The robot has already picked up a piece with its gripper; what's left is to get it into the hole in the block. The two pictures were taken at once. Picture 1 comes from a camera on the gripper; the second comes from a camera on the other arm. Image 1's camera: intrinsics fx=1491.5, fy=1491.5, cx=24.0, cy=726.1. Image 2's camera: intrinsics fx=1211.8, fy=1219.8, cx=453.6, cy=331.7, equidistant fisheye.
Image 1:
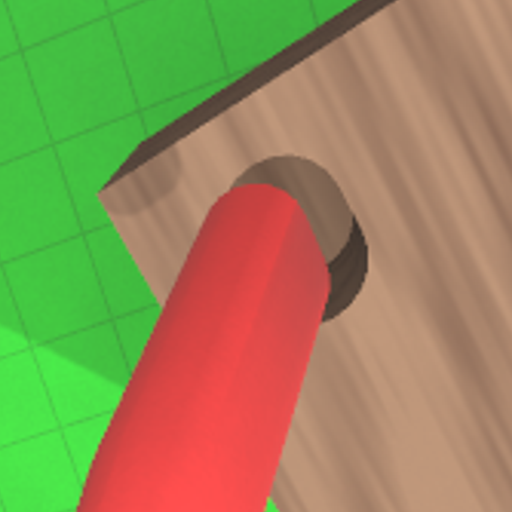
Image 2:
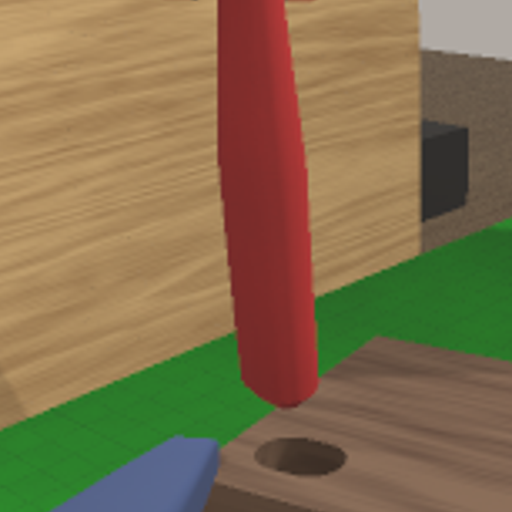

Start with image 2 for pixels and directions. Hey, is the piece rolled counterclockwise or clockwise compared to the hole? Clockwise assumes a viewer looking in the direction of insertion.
clockwise
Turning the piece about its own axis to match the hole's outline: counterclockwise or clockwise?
counterclockwise
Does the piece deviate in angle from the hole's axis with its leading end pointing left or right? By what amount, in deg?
right, 1°
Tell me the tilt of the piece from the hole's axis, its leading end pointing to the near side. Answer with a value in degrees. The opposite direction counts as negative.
-17
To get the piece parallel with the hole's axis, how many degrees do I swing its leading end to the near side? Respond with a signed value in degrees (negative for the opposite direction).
17
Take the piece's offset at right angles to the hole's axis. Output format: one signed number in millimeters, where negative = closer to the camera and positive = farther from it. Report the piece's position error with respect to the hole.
0.7
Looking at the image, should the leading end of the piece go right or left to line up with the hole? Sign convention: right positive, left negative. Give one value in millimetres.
3.0
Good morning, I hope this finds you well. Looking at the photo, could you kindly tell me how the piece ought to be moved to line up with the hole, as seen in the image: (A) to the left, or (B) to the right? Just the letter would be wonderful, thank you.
B
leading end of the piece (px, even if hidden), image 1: (272,242)
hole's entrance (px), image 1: (293,243)
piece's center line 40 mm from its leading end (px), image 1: (196,443)
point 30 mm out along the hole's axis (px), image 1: (297,292)
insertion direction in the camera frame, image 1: [0.15, -0.44, 0.89]
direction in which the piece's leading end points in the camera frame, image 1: [0.27, -0.65, 0.71]
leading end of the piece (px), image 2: (281,394)
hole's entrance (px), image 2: (300,456)
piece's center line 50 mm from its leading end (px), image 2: (262,167)
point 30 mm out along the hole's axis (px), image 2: (292,310)
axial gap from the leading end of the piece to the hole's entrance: 13.0 mm
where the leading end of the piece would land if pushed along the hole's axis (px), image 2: (284,455)
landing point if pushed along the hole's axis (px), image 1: (272,224)
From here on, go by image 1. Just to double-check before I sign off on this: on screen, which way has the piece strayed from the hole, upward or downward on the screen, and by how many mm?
Upward, 1.9 mm
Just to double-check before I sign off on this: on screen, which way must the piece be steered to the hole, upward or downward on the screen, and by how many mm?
Downward, 1.9 mm
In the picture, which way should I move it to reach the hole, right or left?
right
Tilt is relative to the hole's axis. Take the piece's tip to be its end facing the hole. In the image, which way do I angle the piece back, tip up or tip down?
Tip down
